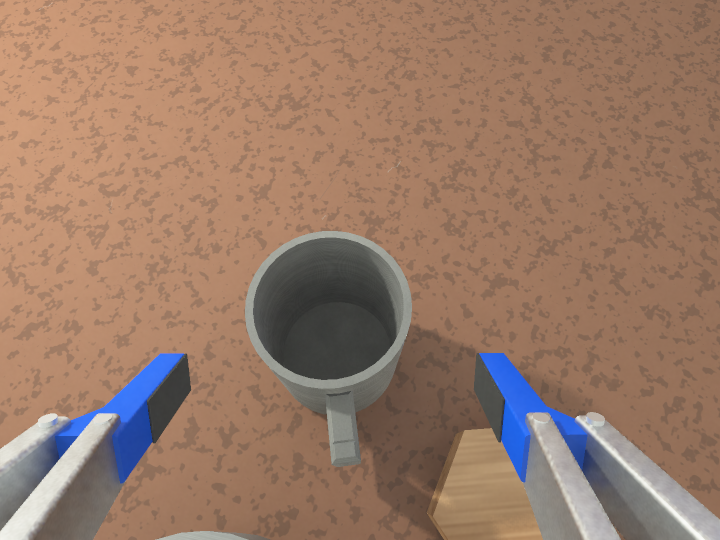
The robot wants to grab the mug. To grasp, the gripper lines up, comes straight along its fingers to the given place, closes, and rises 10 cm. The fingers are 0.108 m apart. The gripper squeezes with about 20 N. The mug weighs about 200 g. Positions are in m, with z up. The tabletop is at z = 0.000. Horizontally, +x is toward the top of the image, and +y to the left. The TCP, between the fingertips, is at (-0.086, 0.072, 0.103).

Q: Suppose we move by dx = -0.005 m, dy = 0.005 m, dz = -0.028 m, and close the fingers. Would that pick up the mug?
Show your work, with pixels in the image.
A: Open fingertips: (199, 397) and (450, 396)
Their height above the table: 0.075 m
Way in: clear.
The fingers overlap it by 0.011 m from their tips.
Width at the pads: 0.020 m
Once gripped, the pads press on it head-on.
Weight: about 200 g
Center of mass: (335, 348)
The pads can hold that.
Answer: Yes

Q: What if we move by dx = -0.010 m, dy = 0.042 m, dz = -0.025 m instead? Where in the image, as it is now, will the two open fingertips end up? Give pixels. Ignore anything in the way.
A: (105, 409) and (362, 408)

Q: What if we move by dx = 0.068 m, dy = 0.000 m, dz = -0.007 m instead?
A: (218, 224) and (455, 224)

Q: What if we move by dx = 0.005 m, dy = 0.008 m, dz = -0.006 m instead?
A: (178, 361) and (450, 360)

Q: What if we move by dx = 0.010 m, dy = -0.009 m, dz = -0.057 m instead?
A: (249, 375) and (465, 374)
